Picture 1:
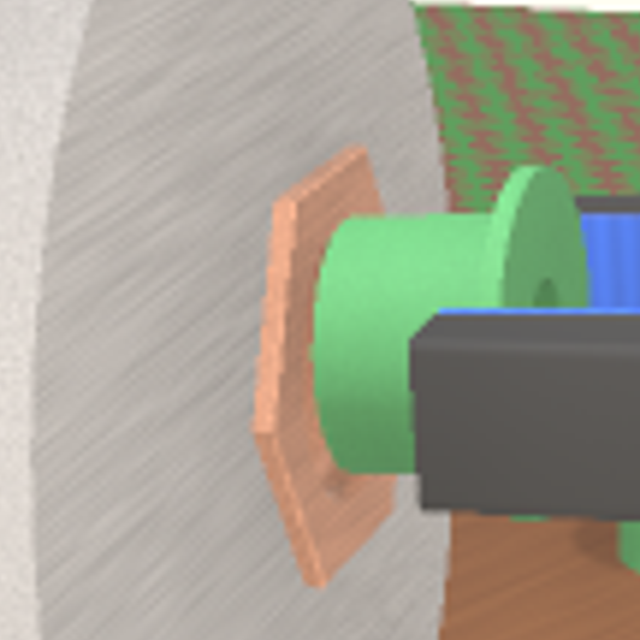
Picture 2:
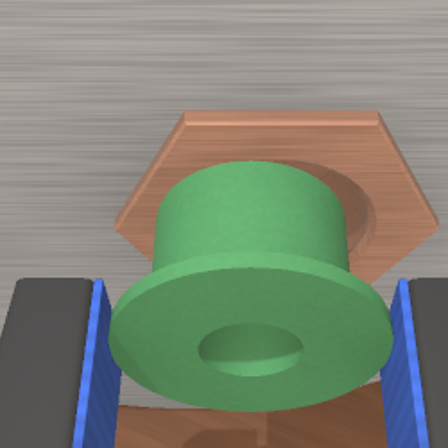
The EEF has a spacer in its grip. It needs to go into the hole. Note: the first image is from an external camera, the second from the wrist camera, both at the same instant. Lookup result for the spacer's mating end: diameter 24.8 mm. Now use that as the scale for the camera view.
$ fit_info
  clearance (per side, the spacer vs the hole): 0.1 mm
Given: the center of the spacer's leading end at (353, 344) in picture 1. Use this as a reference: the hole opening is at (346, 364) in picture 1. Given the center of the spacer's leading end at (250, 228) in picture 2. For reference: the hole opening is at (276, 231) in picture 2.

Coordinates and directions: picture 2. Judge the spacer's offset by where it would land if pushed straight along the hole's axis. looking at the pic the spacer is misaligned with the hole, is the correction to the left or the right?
to the right
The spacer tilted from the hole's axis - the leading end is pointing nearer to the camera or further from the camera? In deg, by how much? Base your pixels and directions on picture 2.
0°
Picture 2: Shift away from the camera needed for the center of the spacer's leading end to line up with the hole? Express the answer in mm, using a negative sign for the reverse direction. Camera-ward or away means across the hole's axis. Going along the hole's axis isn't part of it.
3
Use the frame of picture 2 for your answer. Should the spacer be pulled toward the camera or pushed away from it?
pushed
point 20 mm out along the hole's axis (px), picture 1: (549, 365)
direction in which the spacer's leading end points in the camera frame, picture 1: [-0.88, -0.03, 0.48]
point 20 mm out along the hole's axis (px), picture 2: (279, 358)
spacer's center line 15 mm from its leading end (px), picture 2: (250, 325)
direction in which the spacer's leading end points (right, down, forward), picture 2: [0.00, -0.86, 0.51]
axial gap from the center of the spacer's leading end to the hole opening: 2 mm
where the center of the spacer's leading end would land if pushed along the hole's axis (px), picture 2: (250, 216)
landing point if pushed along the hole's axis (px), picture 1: (333, 344)
